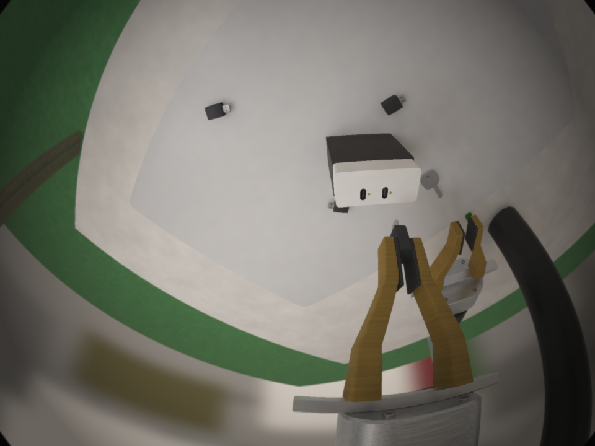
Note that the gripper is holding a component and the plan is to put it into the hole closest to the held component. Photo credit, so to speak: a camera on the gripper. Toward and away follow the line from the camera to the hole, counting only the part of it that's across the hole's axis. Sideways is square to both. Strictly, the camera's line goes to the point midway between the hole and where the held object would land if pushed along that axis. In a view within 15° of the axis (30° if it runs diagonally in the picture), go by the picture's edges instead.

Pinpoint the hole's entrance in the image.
(384, 192)

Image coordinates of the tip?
(394, 224)

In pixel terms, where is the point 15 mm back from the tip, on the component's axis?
(399, 243)

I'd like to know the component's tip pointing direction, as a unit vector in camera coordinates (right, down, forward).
[0.09, -0.72, 0.69]

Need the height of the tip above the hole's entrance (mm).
39.0

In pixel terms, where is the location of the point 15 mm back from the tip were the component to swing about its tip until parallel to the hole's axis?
(401, 241)

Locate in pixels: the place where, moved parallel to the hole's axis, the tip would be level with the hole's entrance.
(379, 189)

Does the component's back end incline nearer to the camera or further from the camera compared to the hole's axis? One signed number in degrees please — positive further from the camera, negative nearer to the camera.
3.2

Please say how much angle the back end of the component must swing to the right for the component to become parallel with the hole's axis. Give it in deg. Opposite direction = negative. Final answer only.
5.8

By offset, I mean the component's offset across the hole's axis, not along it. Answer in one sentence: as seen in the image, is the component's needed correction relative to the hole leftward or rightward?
Its needed correction is rightward.

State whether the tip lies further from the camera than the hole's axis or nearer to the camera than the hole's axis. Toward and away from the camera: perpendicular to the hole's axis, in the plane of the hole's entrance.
nearer

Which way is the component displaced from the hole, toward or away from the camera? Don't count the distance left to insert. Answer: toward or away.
toward
